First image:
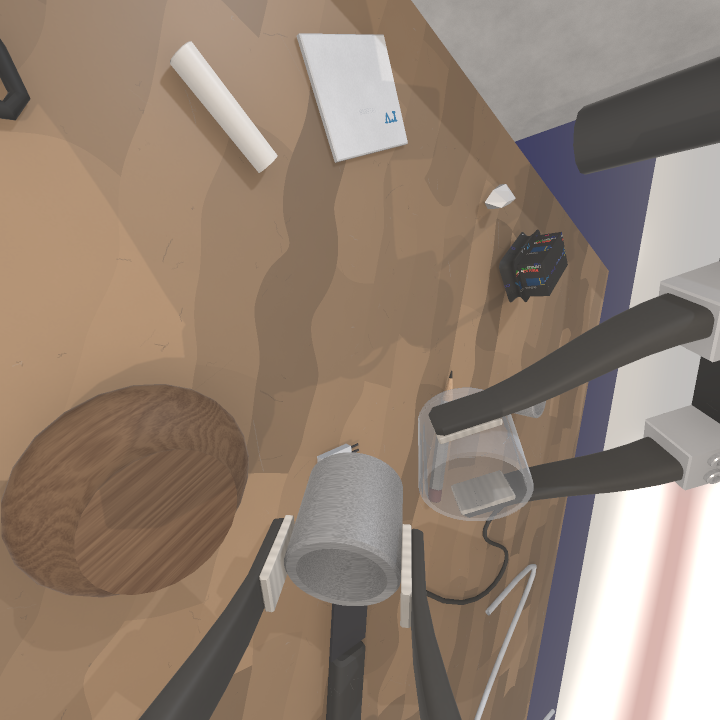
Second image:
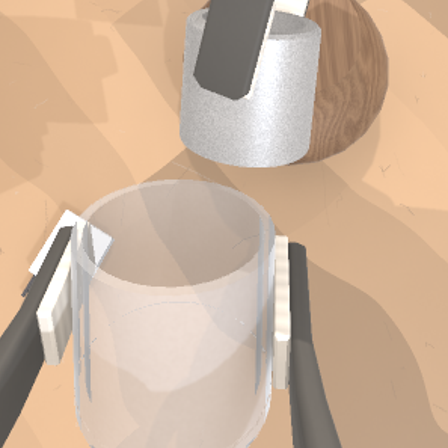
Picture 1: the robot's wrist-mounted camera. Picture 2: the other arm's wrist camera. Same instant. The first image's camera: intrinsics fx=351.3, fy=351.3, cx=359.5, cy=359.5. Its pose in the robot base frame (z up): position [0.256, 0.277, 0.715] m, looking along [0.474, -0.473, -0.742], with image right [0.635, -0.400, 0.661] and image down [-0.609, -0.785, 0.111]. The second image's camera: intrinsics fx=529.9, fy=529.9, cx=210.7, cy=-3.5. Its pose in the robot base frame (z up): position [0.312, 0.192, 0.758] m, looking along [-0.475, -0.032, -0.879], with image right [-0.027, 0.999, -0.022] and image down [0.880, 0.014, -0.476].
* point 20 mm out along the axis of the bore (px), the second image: (174, 108)
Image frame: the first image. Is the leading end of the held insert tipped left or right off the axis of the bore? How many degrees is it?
1° left
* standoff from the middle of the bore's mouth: 2.1 mm
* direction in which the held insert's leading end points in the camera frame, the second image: [-0.07, 0.98, 0.16]
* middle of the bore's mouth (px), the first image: (474, 489)
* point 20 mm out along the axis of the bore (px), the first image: (485, 557)
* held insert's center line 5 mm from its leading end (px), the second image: (245, 115)
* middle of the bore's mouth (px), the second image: (174, 226)
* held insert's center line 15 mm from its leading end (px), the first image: (348, 531)
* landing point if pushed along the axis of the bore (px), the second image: (243, 144)
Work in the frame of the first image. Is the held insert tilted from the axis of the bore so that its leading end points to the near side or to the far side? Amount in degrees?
4° to the far side
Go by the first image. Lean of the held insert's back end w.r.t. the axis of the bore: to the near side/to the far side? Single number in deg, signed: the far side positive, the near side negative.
-4
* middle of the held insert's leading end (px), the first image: (355, 486)
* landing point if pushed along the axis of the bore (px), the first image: (356, 481)
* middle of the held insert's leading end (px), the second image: (243, 136)
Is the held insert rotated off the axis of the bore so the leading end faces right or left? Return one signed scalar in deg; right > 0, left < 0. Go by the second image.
-3
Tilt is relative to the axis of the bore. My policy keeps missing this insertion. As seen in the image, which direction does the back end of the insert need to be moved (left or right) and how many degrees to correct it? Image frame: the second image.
Left, 3 degrees
